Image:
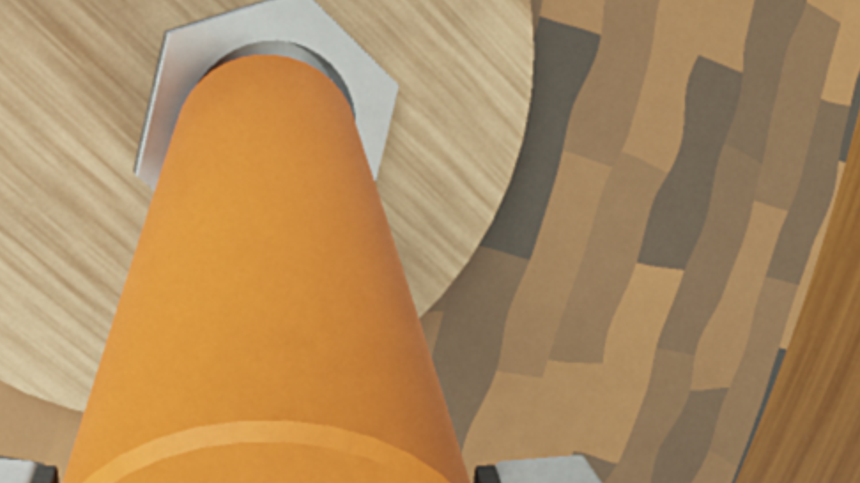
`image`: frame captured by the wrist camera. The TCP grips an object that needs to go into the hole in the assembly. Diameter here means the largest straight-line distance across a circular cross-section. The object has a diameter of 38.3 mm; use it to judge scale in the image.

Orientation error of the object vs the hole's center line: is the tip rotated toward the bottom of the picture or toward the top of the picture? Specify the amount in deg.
up, 7 degrees
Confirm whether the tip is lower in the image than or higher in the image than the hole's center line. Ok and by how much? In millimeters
lower, 1.6 mm
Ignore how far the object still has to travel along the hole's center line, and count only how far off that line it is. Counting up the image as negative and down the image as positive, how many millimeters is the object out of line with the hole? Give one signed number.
+1.6 mm
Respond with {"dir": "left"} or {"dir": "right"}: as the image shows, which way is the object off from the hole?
{"dir": "left"}
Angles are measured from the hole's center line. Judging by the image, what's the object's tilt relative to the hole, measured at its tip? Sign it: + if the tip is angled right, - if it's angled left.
14°
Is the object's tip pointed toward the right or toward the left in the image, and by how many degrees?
Toward the right, 14°
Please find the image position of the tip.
(266, 143)
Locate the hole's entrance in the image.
(272, 129)
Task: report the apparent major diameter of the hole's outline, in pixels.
178 px
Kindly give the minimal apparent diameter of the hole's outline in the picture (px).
169 px
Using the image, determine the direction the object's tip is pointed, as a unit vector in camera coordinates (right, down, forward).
[0.00, -0.22, 0.98]
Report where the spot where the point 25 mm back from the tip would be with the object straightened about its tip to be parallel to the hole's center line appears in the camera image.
(300, 166)
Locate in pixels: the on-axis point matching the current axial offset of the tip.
(282, 135)
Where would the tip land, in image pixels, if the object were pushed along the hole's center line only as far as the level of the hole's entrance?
(256, 137)
